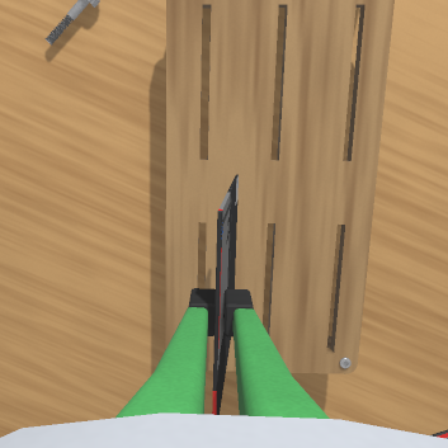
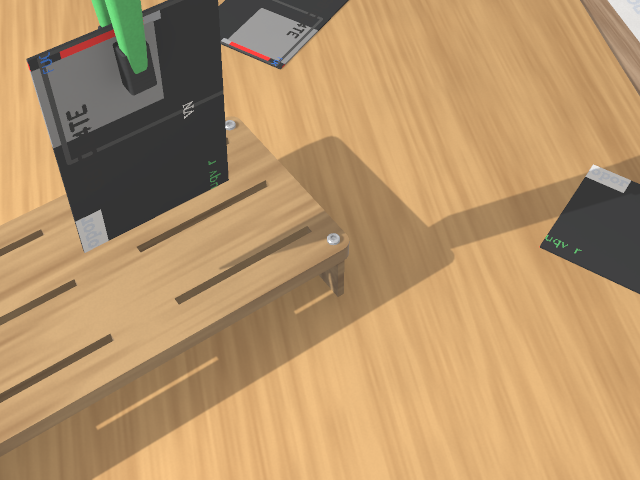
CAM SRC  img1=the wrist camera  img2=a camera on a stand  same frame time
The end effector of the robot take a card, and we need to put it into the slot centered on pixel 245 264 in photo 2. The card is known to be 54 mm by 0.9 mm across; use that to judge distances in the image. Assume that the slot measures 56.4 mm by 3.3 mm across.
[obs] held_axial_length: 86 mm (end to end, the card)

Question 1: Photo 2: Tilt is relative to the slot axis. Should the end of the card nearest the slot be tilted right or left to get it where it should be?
right
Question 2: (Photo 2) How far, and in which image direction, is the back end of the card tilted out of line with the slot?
2° to the right
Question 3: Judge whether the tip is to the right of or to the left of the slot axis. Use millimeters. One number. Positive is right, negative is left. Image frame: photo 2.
-26.1
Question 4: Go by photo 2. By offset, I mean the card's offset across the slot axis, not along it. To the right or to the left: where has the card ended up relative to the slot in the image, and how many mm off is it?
To the left, 26.1 mm
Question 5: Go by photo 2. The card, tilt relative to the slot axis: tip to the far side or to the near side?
Far side
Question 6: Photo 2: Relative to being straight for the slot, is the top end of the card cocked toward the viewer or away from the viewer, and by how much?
Toward the viewer, 5°
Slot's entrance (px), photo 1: [201, 288]
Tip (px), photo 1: [234, 250]
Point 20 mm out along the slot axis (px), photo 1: [201, 302]
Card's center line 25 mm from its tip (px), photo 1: [231, 267]
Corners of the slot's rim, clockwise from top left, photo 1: [198, 222], [206, 222], [203, 350], [196, 350]
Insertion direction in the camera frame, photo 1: [0.04, -0.29, 0.96]
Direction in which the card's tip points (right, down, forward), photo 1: [0.14, -0.29, 0.95]
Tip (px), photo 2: [158, 215]
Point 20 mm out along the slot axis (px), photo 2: [240, 229]
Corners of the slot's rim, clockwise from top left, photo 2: [174, 298], [307, 225], [312, 231], [178, 304]
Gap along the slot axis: 32.4 mm
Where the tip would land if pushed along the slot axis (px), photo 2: [172, 273]
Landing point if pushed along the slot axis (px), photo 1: [230, 234]
